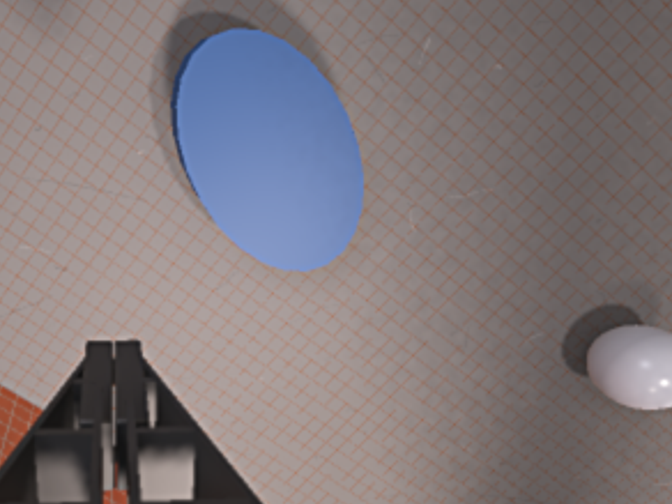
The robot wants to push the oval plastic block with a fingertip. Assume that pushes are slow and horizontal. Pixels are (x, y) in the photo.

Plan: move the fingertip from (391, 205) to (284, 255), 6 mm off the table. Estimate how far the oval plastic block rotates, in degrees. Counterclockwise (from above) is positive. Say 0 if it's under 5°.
-30
